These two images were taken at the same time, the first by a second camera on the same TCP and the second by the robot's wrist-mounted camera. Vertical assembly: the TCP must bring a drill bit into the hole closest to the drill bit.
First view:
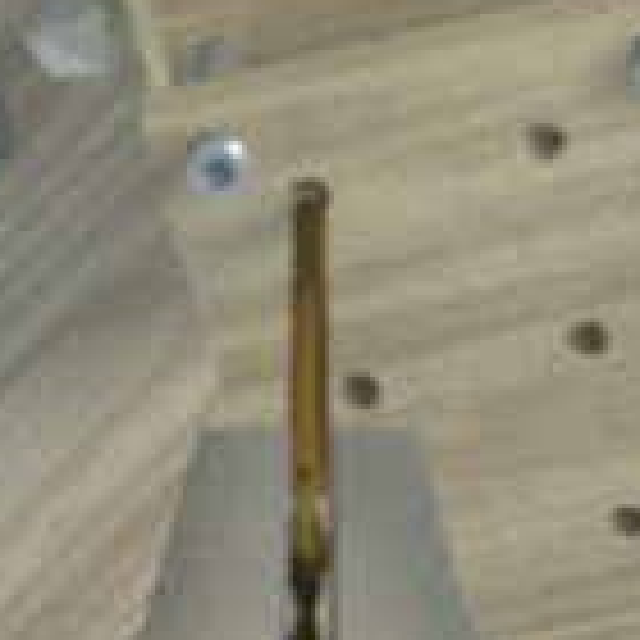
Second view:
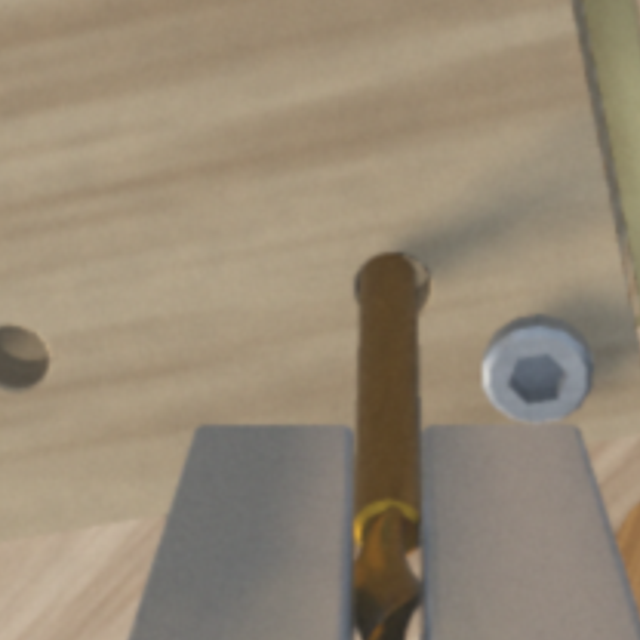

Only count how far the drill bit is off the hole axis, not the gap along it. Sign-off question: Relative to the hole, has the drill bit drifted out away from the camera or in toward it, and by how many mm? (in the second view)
In toward the camera, 0.8 mm

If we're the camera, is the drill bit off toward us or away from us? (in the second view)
toward us

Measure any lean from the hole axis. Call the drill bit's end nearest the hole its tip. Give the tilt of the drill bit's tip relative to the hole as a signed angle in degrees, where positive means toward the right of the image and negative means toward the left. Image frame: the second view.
-3.2°

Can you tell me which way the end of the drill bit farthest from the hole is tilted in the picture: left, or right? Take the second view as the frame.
Right
